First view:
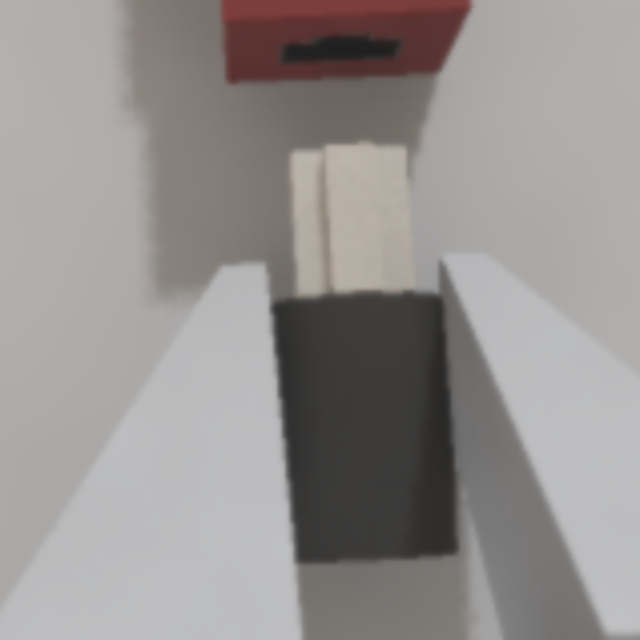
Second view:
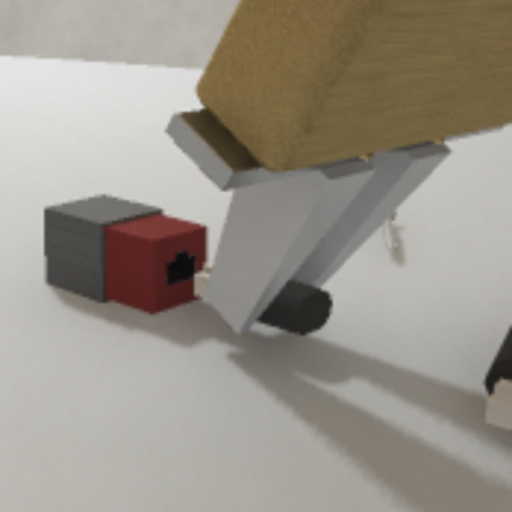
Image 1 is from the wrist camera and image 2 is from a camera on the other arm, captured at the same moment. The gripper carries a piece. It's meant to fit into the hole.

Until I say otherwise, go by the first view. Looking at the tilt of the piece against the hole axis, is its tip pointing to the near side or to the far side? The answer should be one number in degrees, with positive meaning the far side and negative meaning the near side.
0.0
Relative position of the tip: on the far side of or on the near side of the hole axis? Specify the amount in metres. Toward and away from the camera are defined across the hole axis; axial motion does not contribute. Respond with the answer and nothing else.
0.0007 m to the far side
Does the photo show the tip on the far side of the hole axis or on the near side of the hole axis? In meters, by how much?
0.0007 m to the far side
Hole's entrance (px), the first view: (340, 51)
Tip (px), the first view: (346, 155)
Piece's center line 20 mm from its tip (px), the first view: (358, 348)
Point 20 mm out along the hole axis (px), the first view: (351, 240)
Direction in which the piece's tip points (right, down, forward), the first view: [-0.05, -0.98, 0.17]
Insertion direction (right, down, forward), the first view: [-0.05, -0.98, 0.17]
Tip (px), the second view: (207, 280)
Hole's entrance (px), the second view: (181, 270)
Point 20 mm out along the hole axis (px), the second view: (229, 284)
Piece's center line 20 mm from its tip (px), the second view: (257, 295)
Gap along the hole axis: 0.0109 m
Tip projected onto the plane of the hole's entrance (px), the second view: (181, 272)
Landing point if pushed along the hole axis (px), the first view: (339, 52)
